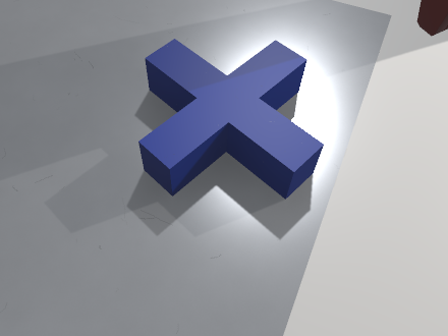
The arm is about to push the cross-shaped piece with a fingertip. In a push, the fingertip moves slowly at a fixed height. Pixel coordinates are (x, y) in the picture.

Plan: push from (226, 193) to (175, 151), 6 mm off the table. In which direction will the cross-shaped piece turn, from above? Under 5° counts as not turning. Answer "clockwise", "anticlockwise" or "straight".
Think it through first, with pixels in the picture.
In the picture, it goes mostly left.
The center of mass is at (226, 114). Projected to the push's height, it's at (226, 123).
The push's line passes below the center of mass.
Pushing left, below the center of mass, turns it clockwise.
Answer: clockwise
